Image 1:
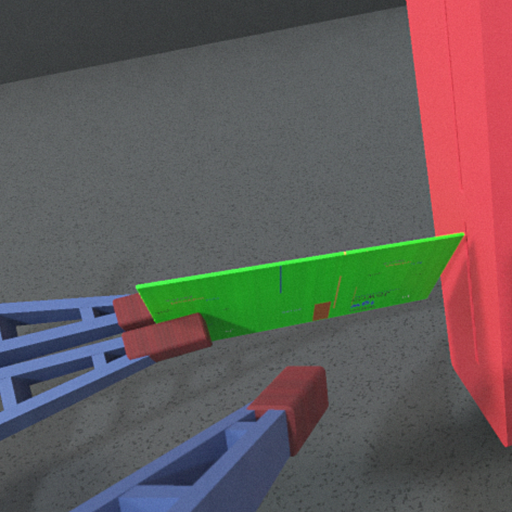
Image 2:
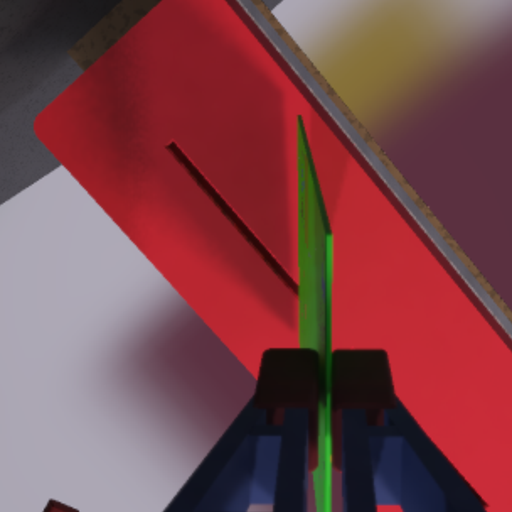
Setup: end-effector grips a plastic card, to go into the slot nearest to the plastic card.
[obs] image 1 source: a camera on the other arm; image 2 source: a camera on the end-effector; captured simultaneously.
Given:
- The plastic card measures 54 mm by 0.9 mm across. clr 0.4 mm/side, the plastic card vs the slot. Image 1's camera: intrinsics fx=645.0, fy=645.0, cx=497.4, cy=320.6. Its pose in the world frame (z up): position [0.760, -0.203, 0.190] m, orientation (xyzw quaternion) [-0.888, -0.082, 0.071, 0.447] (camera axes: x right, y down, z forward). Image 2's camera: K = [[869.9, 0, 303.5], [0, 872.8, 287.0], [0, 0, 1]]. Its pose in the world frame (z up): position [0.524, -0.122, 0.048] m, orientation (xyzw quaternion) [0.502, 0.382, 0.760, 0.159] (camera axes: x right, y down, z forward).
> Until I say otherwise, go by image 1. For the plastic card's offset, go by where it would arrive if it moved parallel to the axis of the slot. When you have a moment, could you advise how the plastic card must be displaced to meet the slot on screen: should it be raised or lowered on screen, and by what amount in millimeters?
Lowered, 11.4 mm

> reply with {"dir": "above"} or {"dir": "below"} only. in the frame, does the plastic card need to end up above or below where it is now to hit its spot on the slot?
{"dir": "below"}

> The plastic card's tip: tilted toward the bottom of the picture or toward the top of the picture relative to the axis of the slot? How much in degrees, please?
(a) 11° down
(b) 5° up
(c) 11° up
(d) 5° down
d

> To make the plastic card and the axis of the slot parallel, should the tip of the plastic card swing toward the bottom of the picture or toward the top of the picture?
up

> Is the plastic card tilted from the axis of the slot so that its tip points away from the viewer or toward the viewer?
away

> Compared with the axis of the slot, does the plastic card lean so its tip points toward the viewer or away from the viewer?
away

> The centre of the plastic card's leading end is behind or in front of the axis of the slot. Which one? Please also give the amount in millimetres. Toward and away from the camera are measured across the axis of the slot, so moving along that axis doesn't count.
behind, 4.7 mm

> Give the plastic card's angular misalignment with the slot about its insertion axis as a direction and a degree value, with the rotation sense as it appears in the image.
clockwise 39 deg
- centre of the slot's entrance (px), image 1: (471, 297)
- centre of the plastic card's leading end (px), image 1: (443, 269)
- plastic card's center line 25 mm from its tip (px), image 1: (369, 282)
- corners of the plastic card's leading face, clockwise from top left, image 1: (462, 234), (463, 237), (428, 297), (427, 295)
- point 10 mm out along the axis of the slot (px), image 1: (442, 306)
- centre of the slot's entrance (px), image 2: (248, 234)
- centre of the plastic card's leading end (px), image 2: (300, 233)
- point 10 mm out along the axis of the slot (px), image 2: (244, 244)
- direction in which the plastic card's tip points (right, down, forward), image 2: [-0.05, -0.36, 0.93]
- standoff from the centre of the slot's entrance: 4.9 mm
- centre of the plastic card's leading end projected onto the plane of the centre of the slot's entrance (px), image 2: (300, 228)
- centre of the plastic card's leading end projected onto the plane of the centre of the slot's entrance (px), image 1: (457, 265)

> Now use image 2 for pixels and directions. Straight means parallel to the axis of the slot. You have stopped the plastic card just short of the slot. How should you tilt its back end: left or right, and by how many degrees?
Left, 4°

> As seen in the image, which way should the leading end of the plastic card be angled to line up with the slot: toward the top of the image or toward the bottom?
bottom

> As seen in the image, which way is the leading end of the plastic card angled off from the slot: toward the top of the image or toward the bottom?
top
